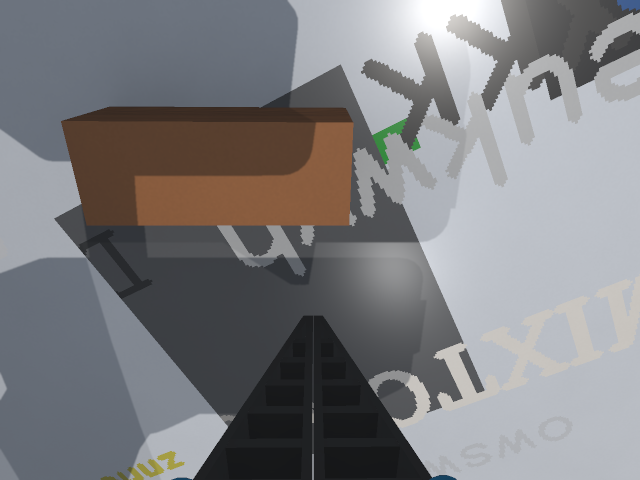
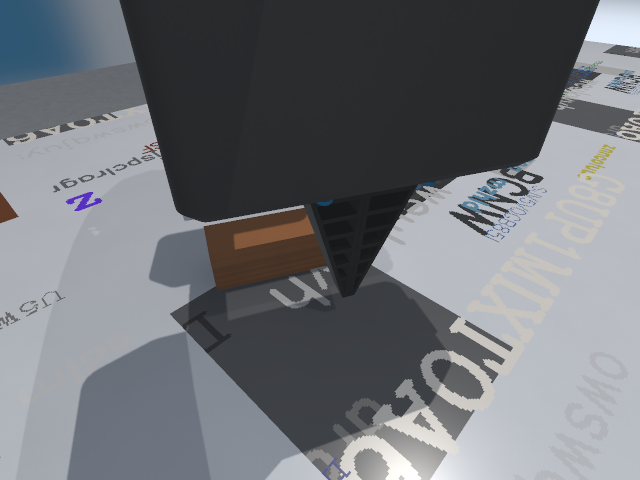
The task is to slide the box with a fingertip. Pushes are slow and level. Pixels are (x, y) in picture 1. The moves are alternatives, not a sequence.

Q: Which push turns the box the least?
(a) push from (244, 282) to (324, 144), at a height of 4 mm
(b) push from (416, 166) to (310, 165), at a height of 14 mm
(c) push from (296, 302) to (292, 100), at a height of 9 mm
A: (b)

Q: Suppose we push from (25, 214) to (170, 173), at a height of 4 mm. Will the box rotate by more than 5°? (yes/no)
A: no

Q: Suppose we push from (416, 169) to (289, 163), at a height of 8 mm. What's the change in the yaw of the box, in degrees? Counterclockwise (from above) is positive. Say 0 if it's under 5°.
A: 0

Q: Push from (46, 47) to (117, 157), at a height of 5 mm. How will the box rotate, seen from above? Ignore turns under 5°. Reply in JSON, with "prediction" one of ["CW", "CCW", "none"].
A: {"prediction": "CCW"}

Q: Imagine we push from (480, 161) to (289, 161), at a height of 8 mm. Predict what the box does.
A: It slides along with almost no turn.

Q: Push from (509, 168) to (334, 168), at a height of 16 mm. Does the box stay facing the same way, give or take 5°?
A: Yes
